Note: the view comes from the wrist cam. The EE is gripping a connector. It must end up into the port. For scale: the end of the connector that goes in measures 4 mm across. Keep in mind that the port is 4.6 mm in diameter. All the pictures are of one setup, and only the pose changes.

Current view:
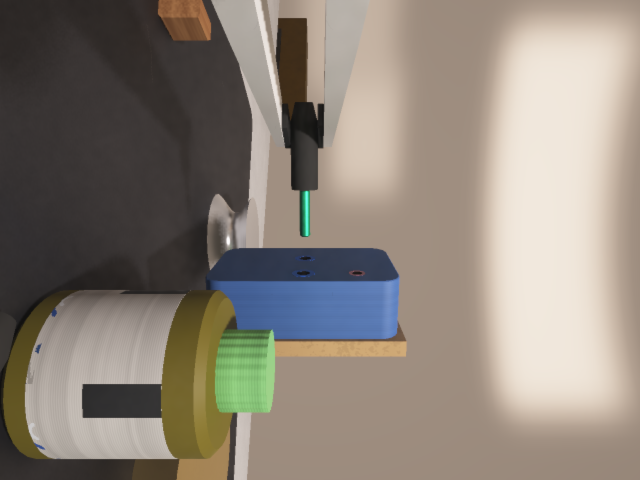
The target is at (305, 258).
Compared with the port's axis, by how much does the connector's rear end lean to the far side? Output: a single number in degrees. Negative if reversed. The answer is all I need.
0
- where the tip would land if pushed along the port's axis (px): (305, 258)

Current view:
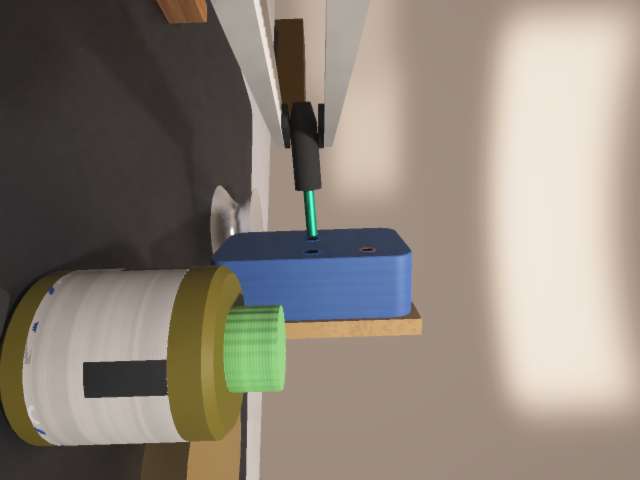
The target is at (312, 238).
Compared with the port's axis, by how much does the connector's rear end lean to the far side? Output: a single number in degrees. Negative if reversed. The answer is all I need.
0
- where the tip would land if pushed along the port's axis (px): (312, 236)

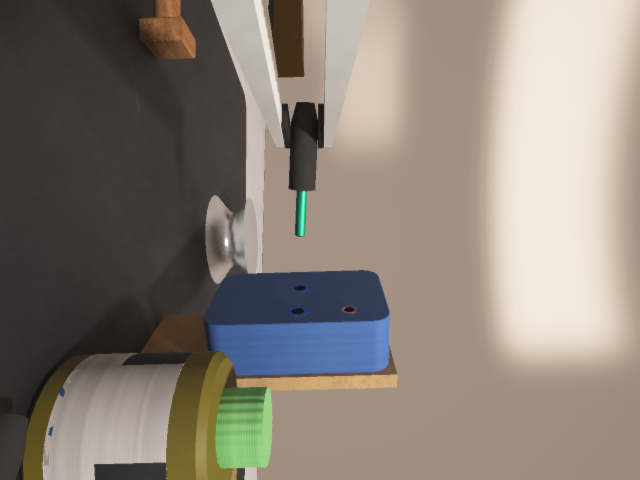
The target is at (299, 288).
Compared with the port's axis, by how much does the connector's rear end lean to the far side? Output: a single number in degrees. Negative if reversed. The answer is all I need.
5
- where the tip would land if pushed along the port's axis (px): (302, 287)

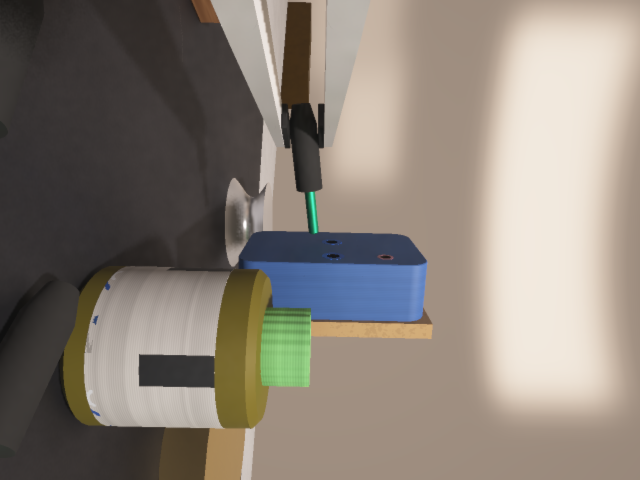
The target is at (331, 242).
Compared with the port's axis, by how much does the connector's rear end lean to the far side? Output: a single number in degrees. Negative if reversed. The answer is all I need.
-7
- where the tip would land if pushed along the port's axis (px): (313, 241)
